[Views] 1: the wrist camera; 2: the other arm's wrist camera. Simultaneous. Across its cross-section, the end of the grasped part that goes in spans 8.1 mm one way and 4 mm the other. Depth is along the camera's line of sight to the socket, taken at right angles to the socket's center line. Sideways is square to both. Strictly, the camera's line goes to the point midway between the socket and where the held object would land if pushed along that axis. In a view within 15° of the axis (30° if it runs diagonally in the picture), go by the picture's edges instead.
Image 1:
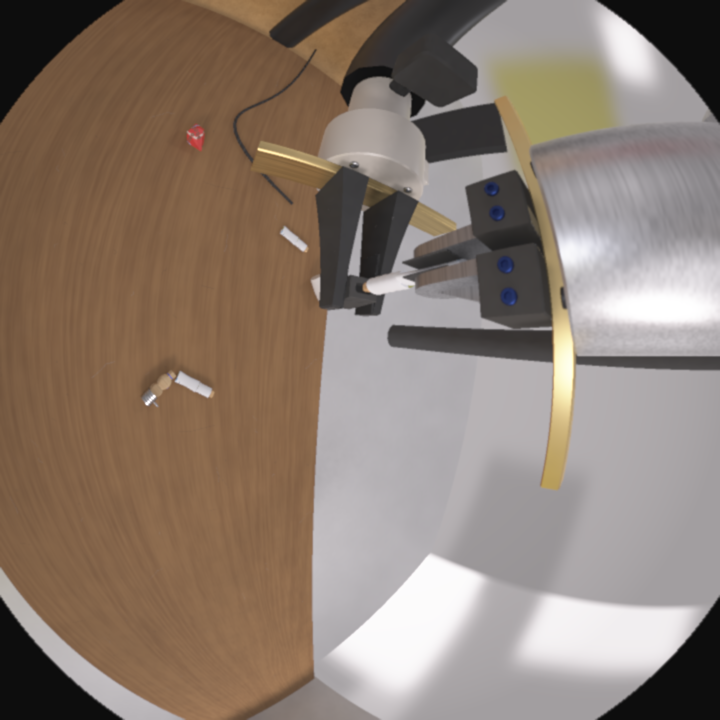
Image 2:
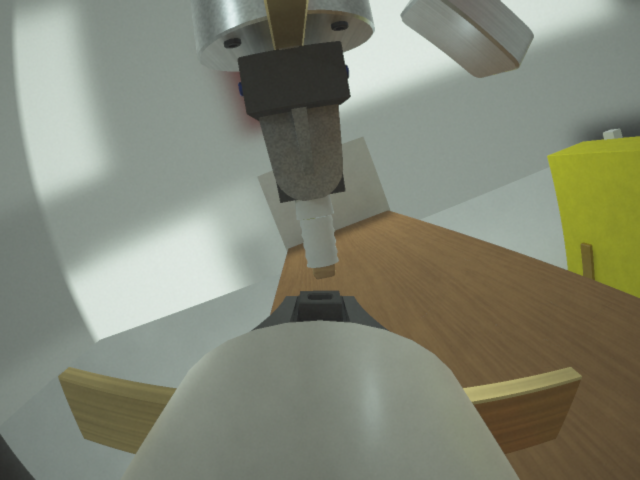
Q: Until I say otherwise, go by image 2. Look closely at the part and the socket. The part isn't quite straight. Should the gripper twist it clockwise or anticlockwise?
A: clockwise

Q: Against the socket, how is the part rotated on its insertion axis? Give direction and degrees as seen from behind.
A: Anticlockwise 7.0°

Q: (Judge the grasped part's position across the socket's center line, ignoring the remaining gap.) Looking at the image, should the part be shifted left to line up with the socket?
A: Yes

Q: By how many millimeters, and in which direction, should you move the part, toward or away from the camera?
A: 1.7 mm toward the camera

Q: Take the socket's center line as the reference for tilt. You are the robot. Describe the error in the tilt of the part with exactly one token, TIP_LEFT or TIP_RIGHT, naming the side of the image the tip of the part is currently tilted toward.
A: TIP_RIGHT

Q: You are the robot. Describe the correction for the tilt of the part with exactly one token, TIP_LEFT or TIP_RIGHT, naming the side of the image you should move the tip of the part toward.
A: TIP_LEFT
